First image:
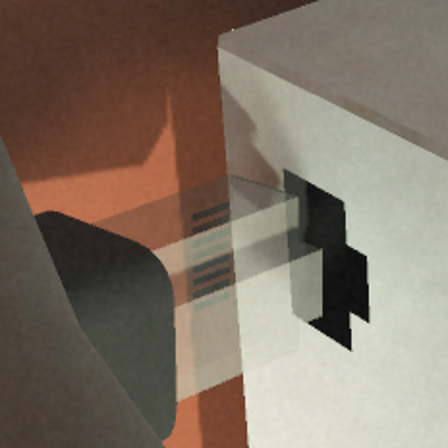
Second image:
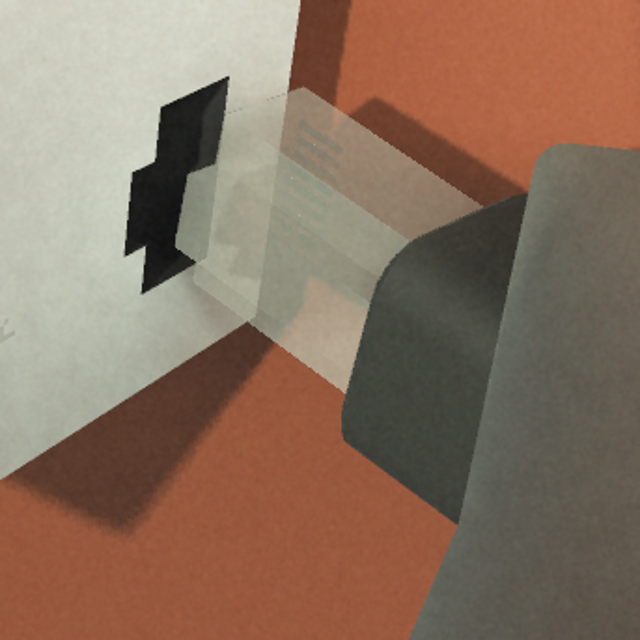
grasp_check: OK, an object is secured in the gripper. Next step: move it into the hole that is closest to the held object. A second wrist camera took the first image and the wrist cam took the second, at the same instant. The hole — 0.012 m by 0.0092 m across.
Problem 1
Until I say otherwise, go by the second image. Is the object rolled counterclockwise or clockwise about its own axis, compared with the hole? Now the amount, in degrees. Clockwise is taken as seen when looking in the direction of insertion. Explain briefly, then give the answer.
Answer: Across its tip, its midline runs from [227, 263] to [262, 98]
Matched to the hole, that would run from [224, 264] to [266, 96]
So it's rolled about 3° counterclockwise
=> 3° counterclockwise
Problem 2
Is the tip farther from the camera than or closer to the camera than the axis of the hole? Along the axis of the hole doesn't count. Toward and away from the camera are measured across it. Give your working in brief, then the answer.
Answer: The second image: tip at [244, 183], hole at [185, 185]
The first image: tip at [267, 260], hole at [317, 259]
Let g be the gap along the axis, d the offset away from the second image's camera, and s the offset downward in the second image
s ≈ -1.5 mm
In the second image it looks 3.2 mm out along the axis: 0.88 g + 0.47 d = 3.2
In the first image it looks -1.3 mm across the axis (down is positive): -0.89 d - 0.45 s = -1.3
Solving: g = 2.5 mm, d = 2.2 mm
=> Farther
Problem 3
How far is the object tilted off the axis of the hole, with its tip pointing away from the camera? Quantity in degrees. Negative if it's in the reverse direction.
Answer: 6
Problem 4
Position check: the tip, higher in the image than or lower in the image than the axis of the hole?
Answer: Higher
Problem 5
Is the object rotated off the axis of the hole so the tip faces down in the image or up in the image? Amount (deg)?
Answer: 11° up
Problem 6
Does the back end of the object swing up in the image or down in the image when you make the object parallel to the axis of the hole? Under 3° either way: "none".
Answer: Up
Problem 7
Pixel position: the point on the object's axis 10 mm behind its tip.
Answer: [368, 269]
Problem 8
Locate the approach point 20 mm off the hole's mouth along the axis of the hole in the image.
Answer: [481, 310]
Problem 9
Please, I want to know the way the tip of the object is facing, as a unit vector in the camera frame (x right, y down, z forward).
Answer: [-0.75, -0.56, 0.35]
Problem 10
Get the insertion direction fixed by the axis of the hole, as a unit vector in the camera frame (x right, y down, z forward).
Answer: [-0.87, -0.40, 0.29]
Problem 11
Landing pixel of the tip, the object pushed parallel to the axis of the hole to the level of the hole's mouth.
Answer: [210, 169]
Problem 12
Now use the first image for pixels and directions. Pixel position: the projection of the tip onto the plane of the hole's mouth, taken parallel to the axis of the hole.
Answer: [295, 249]
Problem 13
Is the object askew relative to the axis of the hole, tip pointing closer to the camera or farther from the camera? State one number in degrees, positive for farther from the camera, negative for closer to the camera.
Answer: 12
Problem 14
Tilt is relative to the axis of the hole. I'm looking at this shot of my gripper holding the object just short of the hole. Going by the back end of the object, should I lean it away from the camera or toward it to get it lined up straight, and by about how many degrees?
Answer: Away from the camera, 12°
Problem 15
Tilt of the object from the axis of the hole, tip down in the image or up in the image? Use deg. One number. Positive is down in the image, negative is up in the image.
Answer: 0
